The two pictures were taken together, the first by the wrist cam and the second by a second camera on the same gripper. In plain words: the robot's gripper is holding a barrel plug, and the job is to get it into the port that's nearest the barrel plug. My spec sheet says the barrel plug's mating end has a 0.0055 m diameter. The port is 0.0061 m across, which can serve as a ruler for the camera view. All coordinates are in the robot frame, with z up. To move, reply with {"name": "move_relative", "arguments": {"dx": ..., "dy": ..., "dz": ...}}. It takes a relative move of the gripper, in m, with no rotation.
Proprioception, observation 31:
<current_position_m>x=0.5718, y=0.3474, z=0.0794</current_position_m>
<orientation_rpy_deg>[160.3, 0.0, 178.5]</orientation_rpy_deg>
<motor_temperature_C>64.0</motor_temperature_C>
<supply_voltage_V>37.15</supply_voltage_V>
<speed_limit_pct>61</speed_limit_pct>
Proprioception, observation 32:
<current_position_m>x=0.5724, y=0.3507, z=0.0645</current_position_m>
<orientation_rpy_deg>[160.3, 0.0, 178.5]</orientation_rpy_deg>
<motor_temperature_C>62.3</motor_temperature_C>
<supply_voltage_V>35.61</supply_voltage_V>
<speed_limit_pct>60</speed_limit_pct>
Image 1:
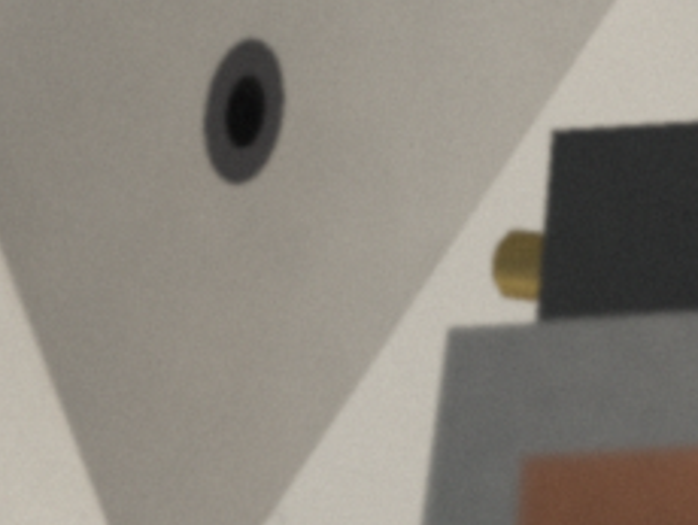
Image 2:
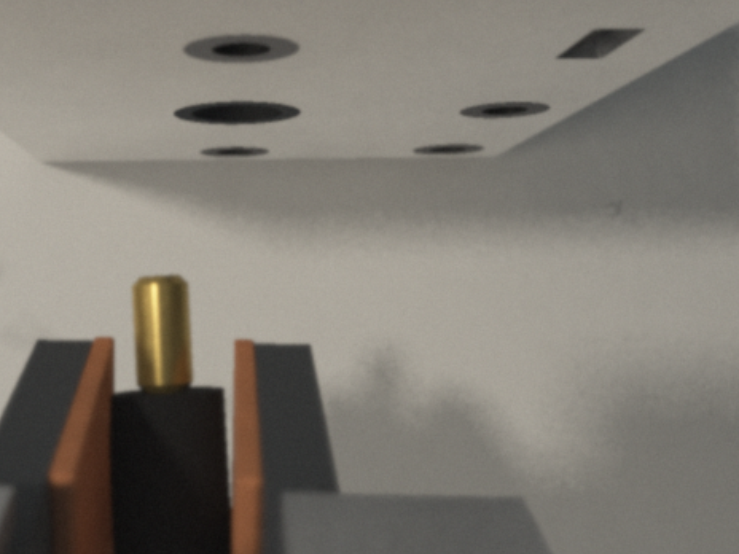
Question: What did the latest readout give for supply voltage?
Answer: 35.61 V
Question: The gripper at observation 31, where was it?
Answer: x=0.5718, y=0.3474, z=0.0794
